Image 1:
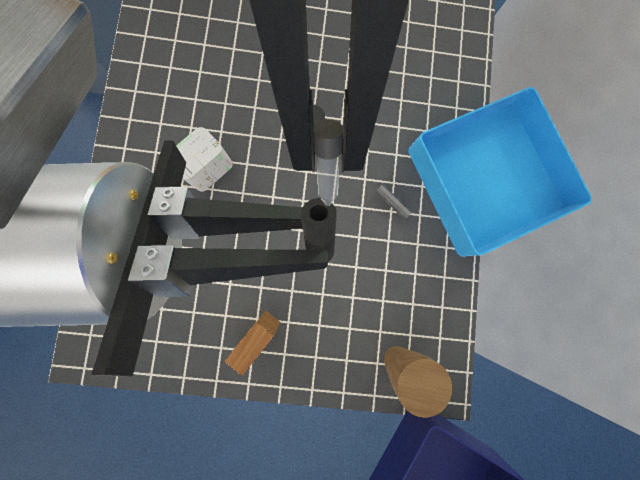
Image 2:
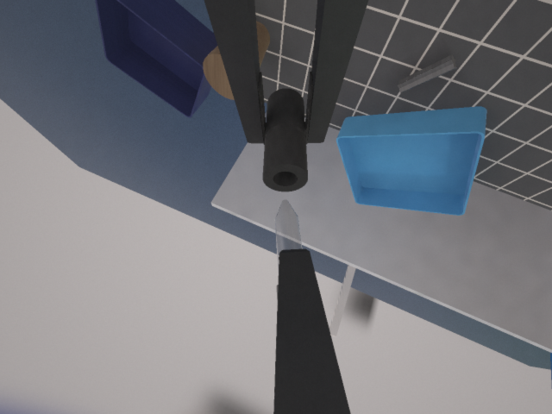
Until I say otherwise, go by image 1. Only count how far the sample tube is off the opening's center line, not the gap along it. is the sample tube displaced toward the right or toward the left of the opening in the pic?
toward the right
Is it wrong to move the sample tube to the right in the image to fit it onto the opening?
Yes
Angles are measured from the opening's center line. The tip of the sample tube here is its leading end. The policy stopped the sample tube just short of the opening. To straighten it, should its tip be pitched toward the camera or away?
Its tip should be pitched away from the camera.
